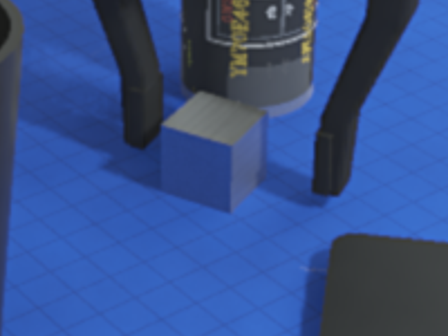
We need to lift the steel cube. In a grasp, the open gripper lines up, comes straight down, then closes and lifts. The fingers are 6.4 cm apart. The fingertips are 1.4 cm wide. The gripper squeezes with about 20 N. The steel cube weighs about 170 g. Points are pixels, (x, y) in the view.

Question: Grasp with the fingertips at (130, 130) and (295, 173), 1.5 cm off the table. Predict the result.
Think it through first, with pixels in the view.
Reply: Way in: clear.
The fingers overlap it by 1.3 cm from their tips.
Width at the pads: 2.8 cm
Once gripped, the pads press on it head-on.
Weight: about 170 g
Center of mass: (214, 151), 0.2 cm horizontally from the middle of where it's gripped
The pads can hold that.
Answer: It's held firmly, and lifts cleanly.
